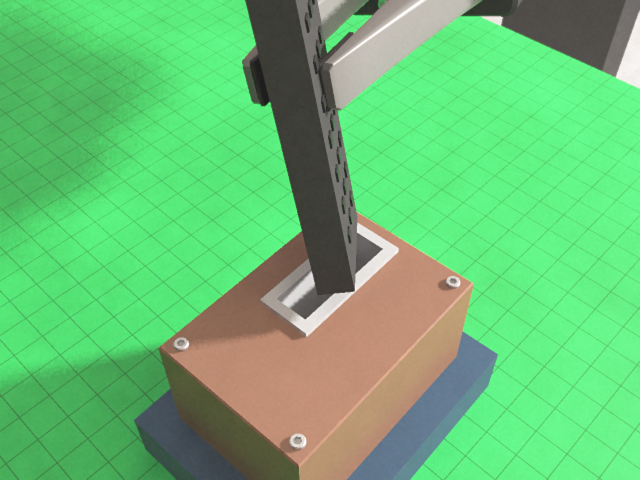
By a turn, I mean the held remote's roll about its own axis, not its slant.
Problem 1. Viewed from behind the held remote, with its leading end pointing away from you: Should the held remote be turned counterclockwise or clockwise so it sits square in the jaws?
Clockwise
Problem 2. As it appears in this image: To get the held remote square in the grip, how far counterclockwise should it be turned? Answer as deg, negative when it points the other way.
-23
